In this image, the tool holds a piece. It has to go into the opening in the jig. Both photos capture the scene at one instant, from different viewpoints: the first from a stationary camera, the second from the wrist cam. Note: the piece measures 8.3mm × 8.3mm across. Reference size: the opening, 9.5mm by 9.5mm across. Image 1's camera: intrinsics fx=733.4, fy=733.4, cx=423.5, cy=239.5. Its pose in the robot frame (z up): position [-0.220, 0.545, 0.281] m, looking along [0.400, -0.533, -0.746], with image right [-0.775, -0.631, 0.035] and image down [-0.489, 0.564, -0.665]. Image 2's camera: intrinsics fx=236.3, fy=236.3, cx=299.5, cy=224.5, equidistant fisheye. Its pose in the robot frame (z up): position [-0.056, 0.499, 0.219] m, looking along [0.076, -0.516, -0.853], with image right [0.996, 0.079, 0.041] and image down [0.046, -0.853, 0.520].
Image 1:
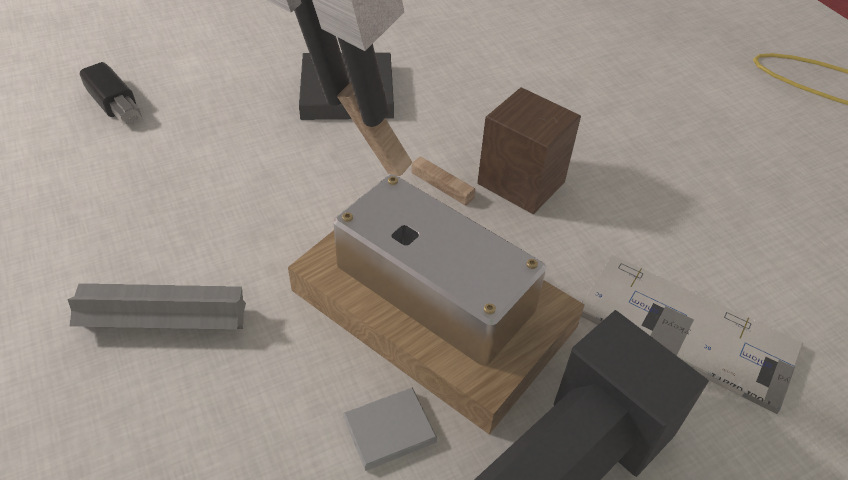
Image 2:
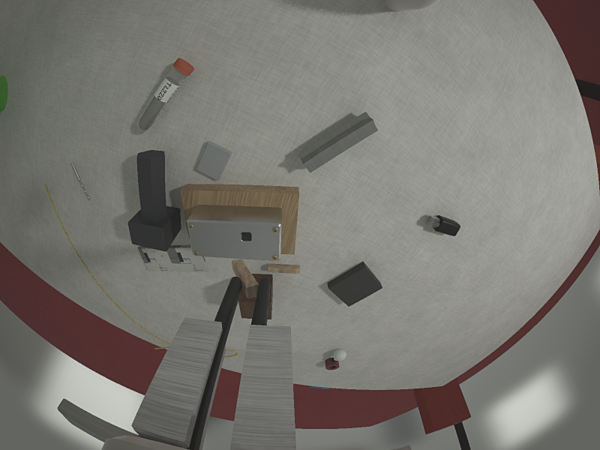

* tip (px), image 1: (400, 167)
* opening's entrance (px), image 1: (405, 234)
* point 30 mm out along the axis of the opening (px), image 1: (406, 184)
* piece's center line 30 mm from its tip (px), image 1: (361, 107)
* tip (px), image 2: (237, 264)
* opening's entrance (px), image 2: (246, 236)
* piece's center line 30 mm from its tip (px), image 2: (249, 284)
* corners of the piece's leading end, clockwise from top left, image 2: (231, 260), (242, 258), (243, 268), (232, 270)
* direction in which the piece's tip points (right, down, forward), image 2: [-0.46, -0.27, 0.84]
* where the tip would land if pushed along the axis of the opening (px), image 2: (245, 232)
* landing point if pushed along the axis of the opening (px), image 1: (399, 240)
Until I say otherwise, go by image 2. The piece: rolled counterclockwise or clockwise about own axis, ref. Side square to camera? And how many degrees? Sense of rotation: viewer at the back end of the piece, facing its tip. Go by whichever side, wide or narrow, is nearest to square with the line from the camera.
Unclear from this view: somewhere between 25° clockwise and 6° counterclockwise. A closer look or another angle would help.
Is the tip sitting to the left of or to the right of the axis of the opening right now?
left
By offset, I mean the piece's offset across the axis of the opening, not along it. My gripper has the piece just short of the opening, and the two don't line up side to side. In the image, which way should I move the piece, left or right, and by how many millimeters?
Right, 1 mm
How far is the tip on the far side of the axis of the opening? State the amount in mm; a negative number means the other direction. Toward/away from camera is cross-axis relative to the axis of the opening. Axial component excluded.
-4
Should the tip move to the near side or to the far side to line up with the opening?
far side
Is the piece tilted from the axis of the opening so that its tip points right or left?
left
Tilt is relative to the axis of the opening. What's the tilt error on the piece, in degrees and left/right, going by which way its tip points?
20° left
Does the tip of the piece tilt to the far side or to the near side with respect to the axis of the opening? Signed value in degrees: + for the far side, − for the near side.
21
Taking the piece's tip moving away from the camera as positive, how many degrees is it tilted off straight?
21°
